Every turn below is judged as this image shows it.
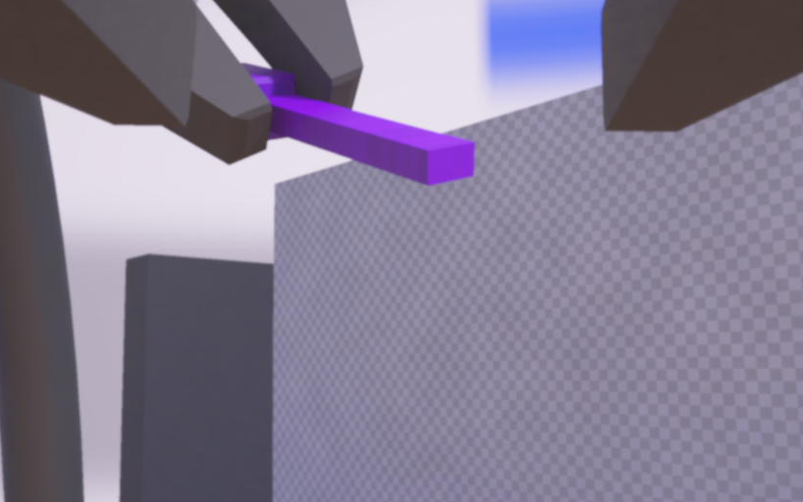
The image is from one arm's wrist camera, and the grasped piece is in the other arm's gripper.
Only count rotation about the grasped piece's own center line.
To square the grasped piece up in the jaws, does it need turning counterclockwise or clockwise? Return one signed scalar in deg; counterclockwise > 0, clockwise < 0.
+13
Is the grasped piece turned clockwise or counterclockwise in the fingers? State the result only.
clockwise
